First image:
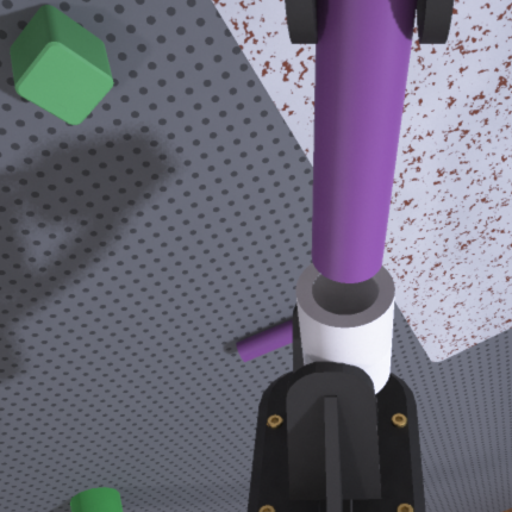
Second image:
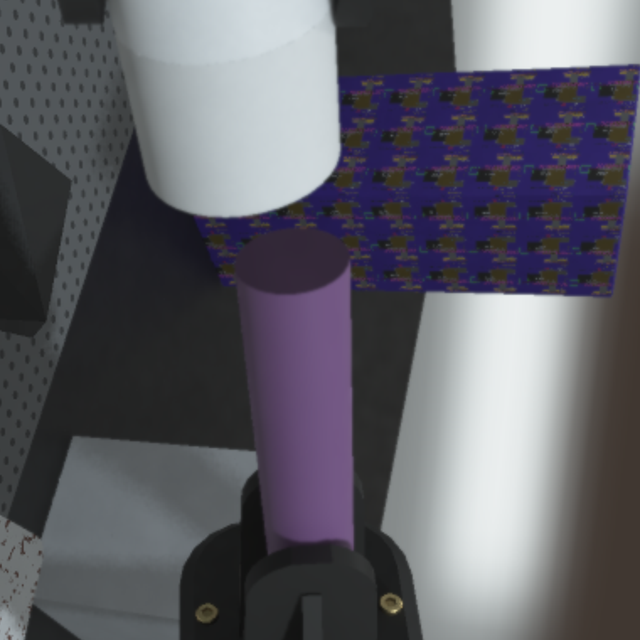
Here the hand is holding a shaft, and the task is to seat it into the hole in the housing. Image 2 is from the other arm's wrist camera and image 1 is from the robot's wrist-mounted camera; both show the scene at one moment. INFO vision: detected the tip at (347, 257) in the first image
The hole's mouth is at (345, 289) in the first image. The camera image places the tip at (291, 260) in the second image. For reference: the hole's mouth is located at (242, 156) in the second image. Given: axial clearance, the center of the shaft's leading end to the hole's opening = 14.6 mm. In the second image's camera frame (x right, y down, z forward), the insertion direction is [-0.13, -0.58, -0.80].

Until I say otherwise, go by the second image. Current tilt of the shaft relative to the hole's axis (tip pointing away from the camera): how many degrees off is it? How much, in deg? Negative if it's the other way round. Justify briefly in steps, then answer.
Tip at (291, 260)
50 mm back along its center line: (308, 524)
If it were straight, that would be at (315, 507)
The difference has a component of 16.8 px towards the camera
At about 4.78 px/mm, that's 16.8 / 4.78 = 3.5 mm
Its back end leans asin(3.5 / 50) = 4° that way, so its tip points away from the camera
Answer: +4

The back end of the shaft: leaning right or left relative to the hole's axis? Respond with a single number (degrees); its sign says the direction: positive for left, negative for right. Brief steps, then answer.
Tip at (291, 260)
50 mm back along its center line: (308, 524)
If it were straight, that would be at (315, 507)
The difference has a component of 8.7 px left
At about 6.08 px/mm, that's 8.7 / 6.08 = 1.4 mm
Its back end leans asin(1.4 / 50) = 2° that way, so its tip points right
Answer: +2

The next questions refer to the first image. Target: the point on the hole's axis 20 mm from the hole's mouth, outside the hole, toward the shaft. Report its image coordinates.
(343, 221)

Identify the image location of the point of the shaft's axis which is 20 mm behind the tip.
(353, 175)

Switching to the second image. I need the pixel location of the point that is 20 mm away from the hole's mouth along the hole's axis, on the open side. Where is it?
(260, 295)

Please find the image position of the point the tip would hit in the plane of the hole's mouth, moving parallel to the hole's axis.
(281, 154)

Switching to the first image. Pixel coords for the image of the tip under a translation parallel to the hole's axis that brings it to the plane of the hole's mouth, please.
(348, 304)

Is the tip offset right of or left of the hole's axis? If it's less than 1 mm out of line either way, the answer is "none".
none
